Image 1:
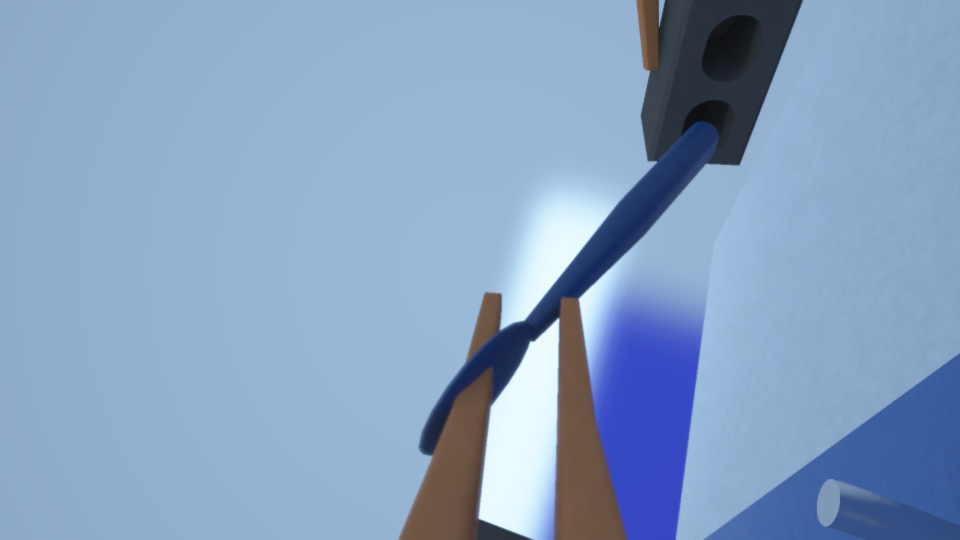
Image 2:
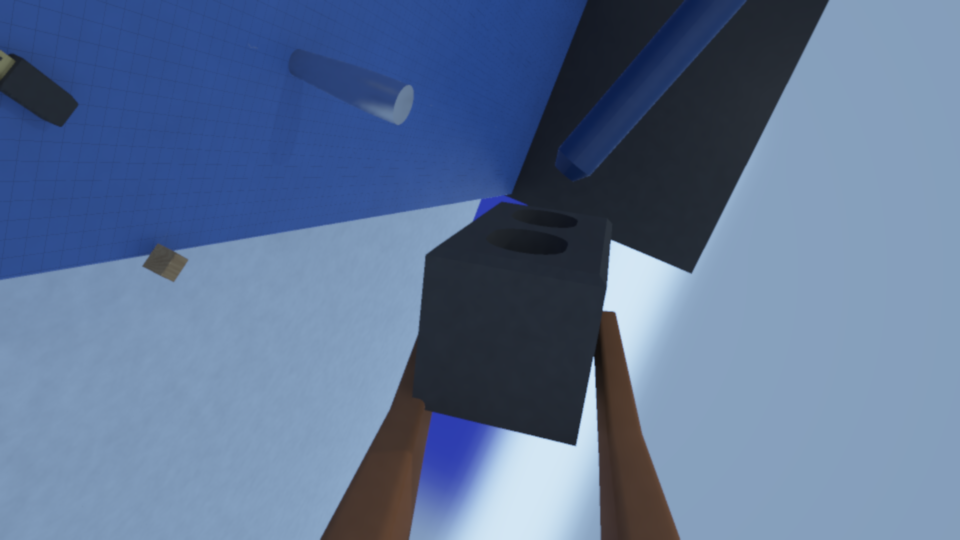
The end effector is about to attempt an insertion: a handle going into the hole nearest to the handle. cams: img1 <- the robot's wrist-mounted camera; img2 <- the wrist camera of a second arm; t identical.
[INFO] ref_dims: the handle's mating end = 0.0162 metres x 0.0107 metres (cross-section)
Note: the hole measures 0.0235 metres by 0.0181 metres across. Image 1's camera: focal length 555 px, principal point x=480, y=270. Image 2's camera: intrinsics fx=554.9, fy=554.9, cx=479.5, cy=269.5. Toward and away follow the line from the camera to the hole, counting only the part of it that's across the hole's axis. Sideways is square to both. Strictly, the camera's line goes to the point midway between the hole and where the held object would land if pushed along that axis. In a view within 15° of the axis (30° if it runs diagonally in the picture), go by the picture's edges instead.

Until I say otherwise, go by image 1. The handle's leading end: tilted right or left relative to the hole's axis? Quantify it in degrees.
Right, 29 deg
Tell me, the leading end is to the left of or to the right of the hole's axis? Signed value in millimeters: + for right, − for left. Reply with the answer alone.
-1
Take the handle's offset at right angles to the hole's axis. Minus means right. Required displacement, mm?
-1 mm
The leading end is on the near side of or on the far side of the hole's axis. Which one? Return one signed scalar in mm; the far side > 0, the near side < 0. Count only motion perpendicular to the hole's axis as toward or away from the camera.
-6
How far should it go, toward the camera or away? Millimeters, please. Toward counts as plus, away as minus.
-6 mm
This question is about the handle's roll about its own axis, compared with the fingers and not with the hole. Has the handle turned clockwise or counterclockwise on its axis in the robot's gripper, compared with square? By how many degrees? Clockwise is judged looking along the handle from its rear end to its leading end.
0 deg
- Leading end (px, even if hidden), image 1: x=706, y=136
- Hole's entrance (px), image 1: x=707, y=127
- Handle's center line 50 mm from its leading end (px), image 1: x=639, y=210
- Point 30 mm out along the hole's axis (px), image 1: x=721, y=175
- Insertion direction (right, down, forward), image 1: [0.11, -0.72, 0.68]
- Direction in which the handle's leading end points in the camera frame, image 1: [0.63, -0.59, 0.51]
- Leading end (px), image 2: x=564, y=172
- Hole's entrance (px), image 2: x=545, y=218
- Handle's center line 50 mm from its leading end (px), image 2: x=708, y=8
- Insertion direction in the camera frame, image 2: [-0.12, 0.95, 0.29]
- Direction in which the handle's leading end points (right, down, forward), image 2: [-0.62, 0.71, 0.33]
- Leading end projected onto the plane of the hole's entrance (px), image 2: x=556, y=223
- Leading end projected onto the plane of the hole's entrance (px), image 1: x=700, y=116
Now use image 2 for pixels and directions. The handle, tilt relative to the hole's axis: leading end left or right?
Left
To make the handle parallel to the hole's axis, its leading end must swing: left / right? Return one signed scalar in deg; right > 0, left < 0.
32
